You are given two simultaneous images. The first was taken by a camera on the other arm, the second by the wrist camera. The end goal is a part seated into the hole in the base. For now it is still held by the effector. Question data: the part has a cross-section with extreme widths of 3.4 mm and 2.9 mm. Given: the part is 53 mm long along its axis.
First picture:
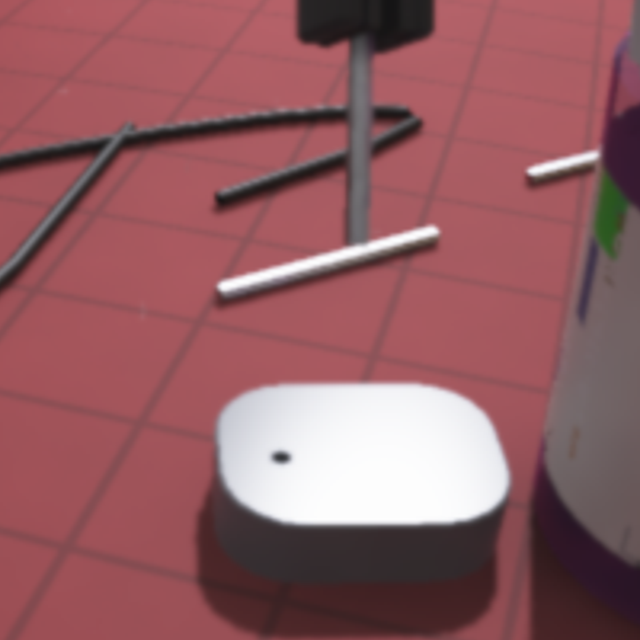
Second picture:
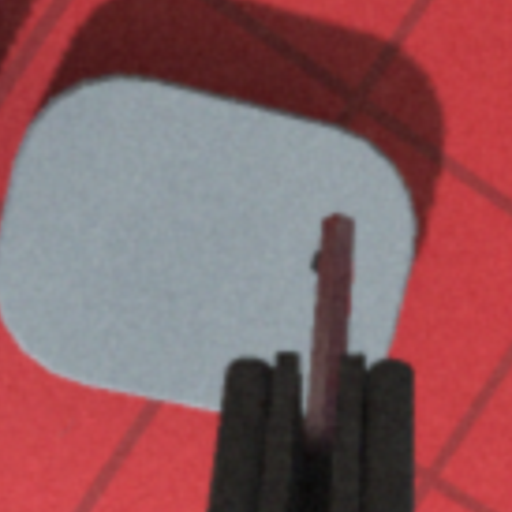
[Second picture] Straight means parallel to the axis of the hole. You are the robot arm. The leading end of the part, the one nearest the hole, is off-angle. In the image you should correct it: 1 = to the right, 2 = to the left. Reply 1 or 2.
2
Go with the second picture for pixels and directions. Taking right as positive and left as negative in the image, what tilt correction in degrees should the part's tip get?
-11°
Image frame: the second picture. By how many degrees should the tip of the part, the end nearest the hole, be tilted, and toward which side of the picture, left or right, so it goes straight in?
11° to the left
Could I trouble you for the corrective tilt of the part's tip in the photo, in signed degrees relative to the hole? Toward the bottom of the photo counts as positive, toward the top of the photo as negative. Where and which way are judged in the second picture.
+31°
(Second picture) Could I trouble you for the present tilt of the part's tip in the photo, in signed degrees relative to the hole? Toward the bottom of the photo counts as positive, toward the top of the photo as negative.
-31°
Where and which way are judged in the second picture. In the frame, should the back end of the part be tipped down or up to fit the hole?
up
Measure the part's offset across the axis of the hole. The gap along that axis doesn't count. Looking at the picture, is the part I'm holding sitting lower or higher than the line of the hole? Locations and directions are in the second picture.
higher
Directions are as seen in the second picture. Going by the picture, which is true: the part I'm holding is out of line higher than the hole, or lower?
higher
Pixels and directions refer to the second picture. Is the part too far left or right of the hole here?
left
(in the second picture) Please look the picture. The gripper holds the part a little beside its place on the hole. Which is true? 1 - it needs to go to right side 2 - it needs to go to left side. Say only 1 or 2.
1
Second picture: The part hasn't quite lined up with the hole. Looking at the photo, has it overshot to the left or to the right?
It has overshot to the left.
